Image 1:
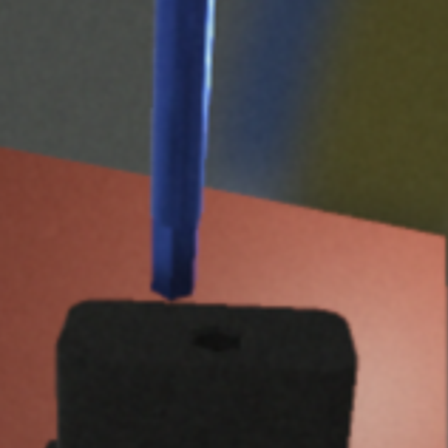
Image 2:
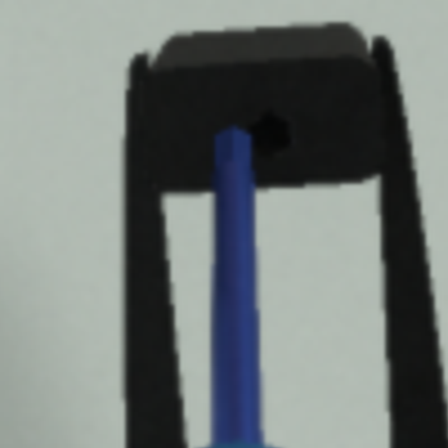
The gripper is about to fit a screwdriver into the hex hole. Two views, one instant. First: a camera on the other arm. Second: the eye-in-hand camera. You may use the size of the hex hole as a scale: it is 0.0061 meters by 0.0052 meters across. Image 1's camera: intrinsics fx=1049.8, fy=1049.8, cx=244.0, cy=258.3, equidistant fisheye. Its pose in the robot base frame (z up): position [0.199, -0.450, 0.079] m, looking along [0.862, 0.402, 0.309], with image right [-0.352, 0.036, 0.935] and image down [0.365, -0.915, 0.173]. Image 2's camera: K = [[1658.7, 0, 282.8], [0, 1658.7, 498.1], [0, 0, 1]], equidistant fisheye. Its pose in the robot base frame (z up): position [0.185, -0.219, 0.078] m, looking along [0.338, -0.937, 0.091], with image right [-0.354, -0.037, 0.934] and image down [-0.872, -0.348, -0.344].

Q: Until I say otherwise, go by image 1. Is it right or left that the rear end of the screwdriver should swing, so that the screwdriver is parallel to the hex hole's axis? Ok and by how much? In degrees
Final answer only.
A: 0.4° left
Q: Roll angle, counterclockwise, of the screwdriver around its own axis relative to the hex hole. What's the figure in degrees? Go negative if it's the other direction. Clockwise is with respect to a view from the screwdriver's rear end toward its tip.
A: -5.2
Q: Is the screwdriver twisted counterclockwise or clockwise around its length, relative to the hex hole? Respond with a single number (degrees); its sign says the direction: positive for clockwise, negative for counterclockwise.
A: +5.2
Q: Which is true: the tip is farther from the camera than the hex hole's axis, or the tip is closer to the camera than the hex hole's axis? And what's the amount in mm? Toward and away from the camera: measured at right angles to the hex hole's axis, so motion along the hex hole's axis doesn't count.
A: 0.4 mm farther
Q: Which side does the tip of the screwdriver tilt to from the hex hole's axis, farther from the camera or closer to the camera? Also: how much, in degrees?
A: 17.7° farther
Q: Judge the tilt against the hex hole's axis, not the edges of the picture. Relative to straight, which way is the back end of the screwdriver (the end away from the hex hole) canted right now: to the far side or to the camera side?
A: Camera side
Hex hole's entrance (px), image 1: [217, 338]
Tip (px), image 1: [173, 288]
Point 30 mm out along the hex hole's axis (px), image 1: [230, 69]
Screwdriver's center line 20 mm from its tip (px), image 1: [179, 130]
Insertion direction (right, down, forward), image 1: [-0.05, 0.94, 0.33]
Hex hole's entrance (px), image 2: [270, 135]
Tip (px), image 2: [232, 142]
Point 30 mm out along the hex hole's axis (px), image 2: [269, 179]
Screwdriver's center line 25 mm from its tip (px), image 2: [234, 239]
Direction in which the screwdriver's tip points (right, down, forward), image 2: [-0.03, -0.65, 0.76]
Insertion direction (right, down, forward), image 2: [0.00, -0.39, 0.92]
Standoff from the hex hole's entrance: 5.6 mm
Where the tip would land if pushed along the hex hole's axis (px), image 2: [233, 135]
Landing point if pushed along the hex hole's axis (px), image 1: [172, 334]
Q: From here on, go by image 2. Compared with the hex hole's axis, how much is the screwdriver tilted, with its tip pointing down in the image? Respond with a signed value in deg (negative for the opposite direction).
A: -17.6
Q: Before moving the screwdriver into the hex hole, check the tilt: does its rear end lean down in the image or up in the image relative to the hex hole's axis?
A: Down
